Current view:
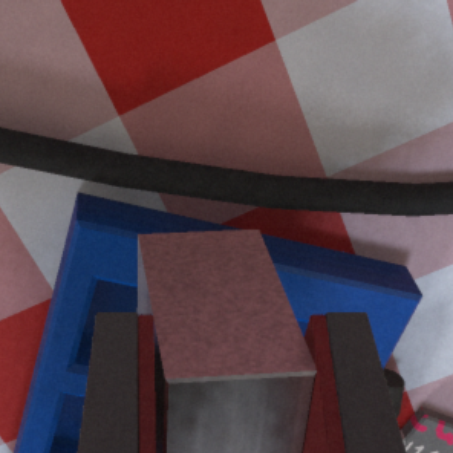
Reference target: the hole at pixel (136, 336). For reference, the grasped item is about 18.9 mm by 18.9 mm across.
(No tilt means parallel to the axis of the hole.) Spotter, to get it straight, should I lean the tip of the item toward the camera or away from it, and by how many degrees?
Away from the camera, 1.6°

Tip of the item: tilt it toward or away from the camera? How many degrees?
Away, 1.6°

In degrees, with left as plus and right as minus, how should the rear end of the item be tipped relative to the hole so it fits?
+2.9°

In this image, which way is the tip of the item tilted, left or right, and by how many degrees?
Left, 2.9 degrees

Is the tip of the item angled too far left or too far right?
Too far left

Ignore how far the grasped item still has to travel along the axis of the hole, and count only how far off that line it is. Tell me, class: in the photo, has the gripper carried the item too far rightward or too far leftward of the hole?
It has carried it too far rightward.

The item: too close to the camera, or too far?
Too close

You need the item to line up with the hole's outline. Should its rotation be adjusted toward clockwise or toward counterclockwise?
It should be adjusted toward clockwise.
